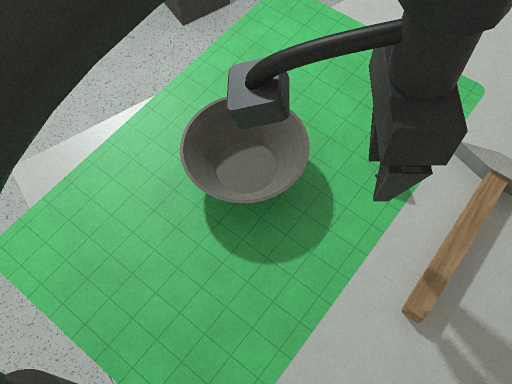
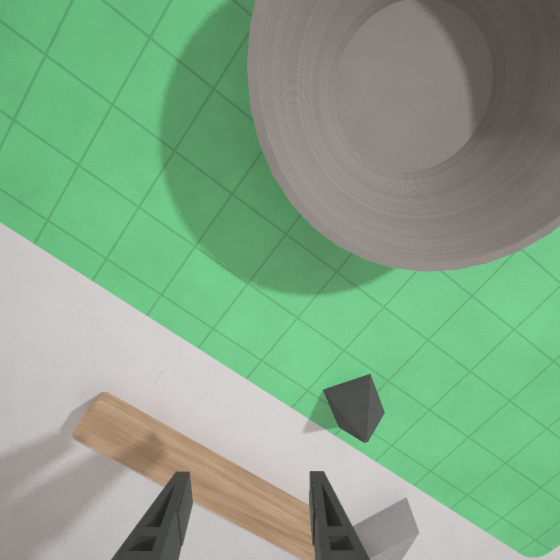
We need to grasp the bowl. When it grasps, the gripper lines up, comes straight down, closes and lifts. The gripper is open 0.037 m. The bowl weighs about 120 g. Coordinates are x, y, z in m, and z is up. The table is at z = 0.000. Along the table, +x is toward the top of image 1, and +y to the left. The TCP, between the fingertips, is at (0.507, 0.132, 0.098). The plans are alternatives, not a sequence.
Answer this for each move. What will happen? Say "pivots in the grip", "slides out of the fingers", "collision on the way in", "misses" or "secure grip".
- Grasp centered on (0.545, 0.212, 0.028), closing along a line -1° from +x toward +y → collision on the way in
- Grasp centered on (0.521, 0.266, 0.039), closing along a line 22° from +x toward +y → pivots in the grip
